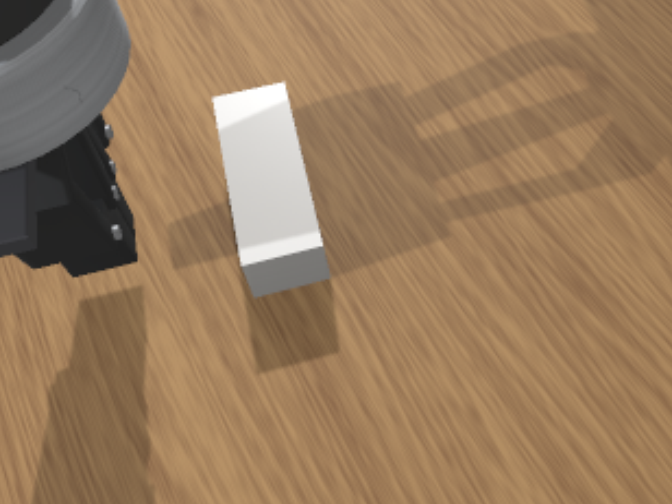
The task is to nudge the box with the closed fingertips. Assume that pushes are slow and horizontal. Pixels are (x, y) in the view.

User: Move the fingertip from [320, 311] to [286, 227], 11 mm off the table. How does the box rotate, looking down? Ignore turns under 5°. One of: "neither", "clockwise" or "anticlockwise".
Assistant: neither
